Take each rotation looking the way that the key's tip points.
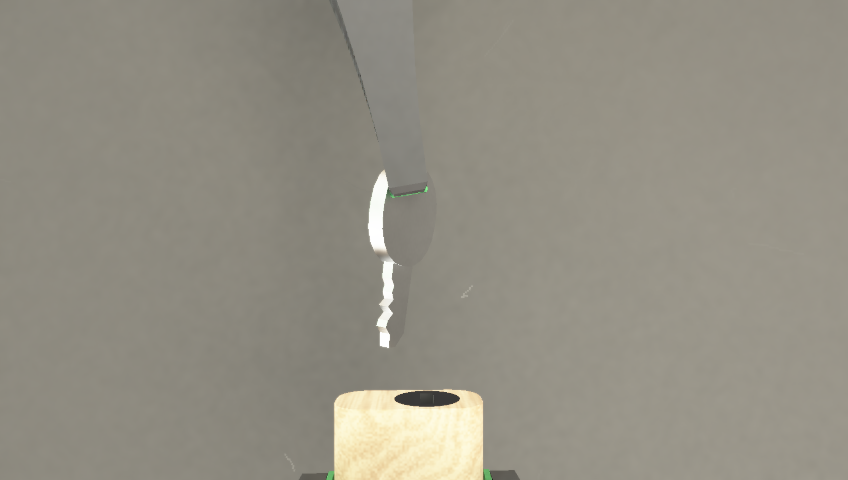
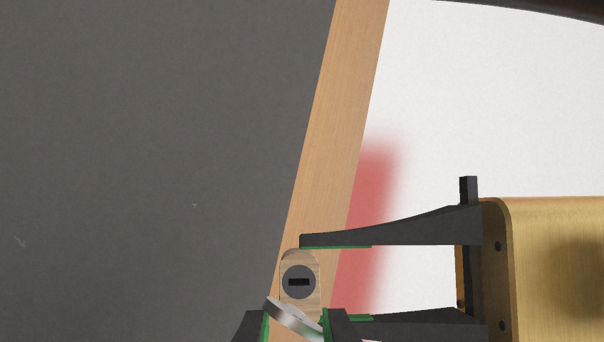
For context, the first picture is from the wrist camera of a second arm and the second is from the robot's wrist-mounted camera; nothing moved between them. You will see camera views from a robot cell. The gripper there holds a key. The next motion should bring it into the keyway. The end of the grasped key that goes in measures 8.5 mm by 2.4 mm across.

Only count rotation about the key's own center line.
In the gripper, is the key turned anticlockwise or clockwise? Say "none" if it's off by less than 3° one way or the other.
Clockwise
